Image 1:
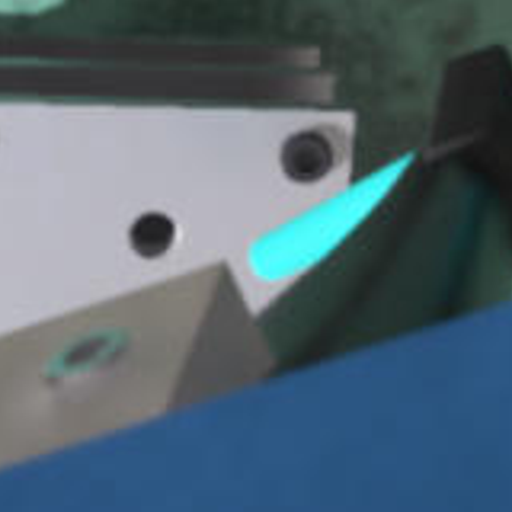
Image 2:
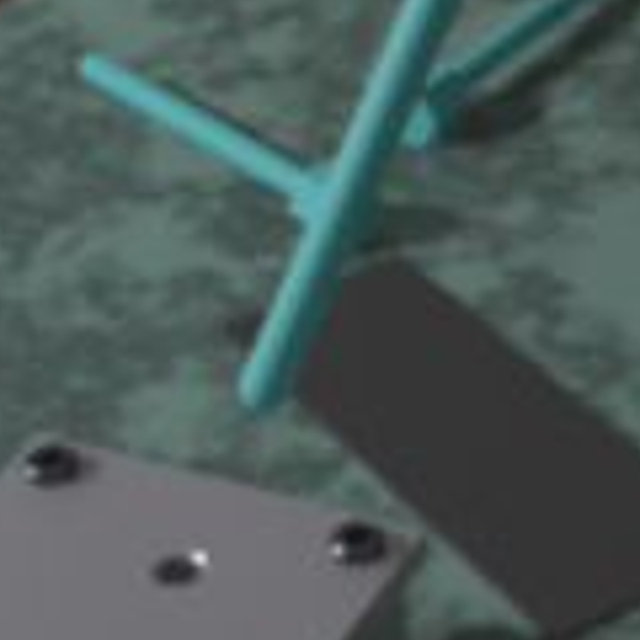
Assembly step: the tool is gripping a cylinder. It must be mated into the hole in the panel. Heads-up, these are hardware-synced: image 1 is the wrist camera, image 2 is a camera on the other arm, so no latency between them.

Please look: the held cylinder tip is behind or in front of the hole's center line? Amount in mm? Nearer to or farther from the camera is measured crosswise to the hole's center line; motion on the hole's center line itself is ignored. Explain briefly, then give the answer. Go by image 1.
Image 1: leading end at [264, 261], hole at [154, 235]
Image 2: leading end at [255, 409], hole at [179, 569]
Let g be the gap along the axis, d the offset away from image 1's camera, and s the offset to the right in image 1
s ≈ 11.2 mm
In image 1 it looks 4.5 mm out along the axis: 0.35 g + 0.94 d - 0.07 s = 4.5
In image 2 it looks 14.7 mm out along the axis: 0.78 g - 0.57 d - 0.27 s = 14.7
Solving: g = 21.1 mm, d = -2.2 mm
So: 2.2 mm in front
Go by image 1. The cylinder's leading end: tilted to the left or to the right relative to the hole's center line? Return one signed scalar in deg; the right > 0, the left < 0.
-23
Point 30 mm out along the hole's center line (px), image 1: [167, 337]
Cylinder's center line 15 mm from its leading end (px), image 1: [323, 230]
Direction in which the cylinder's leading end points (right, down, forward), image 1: [-0.54, 0.31, 0.78]
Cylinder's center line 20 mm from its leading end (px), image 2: [331, 236]
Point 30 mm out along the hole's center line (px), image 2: [130, 345]
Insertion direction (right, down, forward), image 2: [0.03, 0.75, 0.66]
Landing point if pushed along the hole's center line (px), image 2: [283, 564]
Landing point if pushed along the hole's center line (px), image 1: [246, 197]
